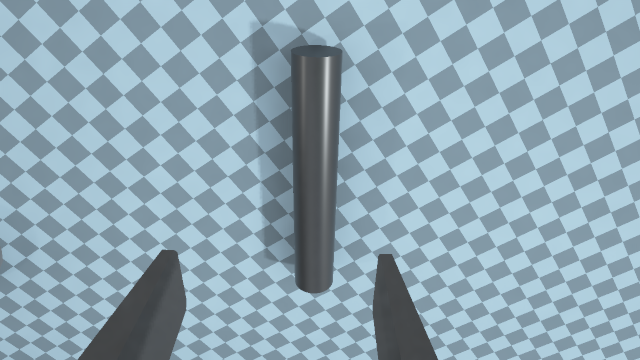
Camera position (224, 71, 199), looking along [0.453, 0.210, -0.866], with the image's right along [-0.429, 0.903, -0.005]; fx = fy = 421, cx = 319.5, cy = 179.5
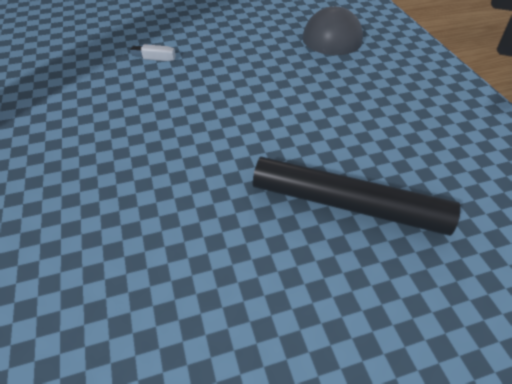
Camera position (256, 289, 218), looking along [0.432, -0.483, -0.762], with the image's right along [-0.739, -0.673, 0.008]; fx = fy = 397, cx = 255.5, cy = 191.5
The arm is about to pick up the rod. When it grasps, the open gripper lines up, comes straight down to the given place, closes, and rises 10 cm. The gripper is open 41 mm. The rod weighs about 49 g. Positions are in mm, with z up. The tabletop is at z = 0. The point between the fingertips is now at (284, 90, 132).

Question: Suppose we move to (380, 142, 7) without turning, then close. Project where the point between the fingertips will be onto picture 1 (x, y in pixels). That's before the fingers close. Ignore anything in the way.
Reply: (316, 267)

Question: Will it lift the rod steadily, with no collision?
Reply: Yes.

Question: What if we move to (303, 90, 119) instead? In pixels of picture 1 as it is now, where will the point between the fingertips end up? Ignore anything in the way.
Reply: (255, 292)

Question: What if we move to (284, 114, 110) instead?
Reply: (368, 249)

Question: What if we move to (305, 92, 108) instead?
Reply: (265, 269)

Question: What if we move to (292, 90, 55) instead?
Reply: (289, 149)
